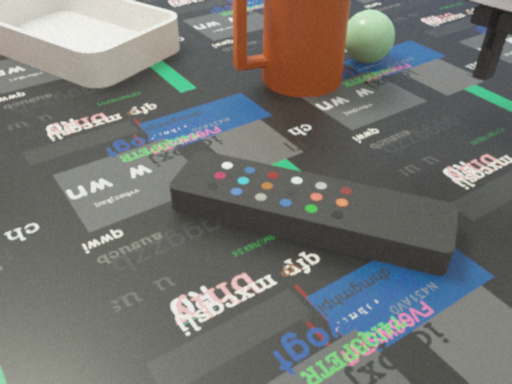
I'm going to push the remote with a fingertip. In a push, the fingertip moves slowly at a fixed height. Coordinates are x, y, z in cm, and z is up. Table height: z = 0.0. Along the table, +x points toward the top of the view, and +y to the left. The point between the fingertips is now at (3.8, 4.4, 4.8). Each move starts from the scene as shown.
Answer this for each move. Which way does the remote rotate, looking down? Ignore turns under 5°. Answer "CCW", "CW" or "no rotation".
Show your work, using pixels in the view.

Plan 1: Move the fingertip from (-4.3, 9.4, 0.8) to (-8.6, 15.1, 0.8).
Center of mass: (309, 207)
Path: (431, 187) to (355, 230)
Looking along the push, its line passes 3.2 cm left of the center of mass.
Pushing on the left turns it clockwise.
Answer: CW

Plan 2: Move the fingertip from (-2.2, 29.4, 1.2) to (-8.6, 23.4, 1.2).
Center of mass: (309, 207)
Path: (134, 162) to (216, 224)
Looking along the push, its line passes 5.5 cm right of the center of mass.
Pushing on the right turns it counterclockwise.
Answer: CCW

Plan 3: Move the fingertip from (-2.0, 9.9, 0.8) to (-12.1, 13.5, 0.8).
Center of mass: (309, 207)
Path: (416, 166) to (394, 274)
Looking along the push, its line passes 5.9 cm left of the center of mass.
Pushing on the left turns it clockwise.
Answer: CW
